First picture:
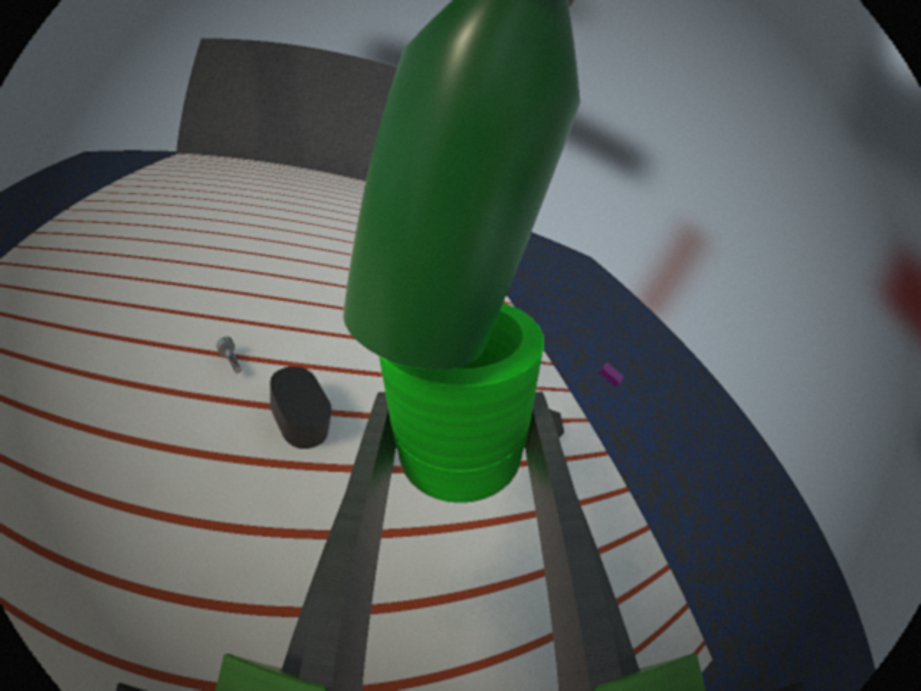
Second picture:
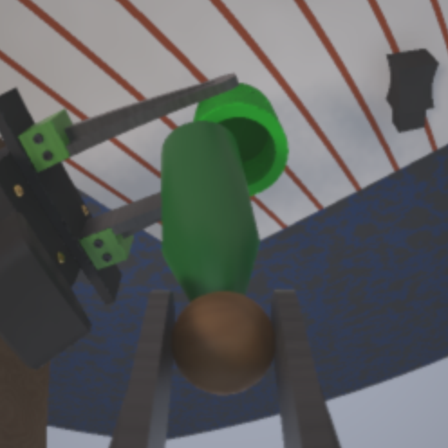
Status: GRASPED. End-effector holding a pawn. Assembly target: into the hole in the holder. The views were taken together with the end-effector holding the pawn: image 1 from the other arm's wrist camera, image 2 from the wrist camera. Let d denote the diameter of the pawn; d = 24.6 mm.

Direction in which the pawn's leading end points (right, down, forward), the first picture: [-0.29, 0.80, 0.53]
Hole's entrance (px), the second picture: (238, 153)
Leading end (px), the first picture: (415, 323)
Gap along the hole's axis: 7.8 mm
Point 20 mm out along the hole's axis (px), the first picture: (460, 236)
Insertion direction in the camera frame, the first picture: [0.00, 0.83, 0.55]
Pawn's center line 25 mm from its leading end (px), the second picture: (205, 205)
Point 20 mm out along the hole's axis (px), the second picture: (240, 176)
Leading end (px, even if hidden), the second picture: (199, 152)
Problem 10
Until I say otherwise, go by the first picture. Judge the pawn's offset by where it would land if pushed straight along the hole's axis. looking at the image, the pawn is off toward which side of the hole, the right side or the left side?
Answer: the left side
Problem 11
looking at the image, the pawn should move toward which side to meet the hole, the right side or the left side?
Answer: the right side
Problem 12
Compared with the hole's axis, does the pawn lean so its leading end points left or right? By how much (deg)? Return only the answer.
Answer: 17 deg left
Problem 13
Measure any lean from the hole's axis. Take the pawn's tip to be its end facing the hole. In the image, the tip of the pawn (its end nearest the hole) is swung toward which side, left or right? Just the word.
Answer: left
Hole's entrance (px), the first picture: (460, 330)
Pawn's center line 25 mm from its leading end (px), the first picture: (458, 176)
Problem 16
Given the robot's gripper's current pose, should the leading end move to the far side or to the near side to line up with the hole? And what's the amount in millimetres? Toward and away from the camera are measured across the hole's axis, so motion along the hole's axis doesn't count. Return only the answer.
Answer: 10.2 mm to the far side
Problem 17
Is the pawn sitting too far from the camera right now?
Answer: No
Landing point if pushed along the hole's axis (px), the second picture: (200, 144)
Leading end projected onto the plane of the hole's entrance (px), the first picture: (418, 361)
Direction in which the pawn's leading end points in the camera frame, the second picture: [-0.12, -0.73, 0.67]
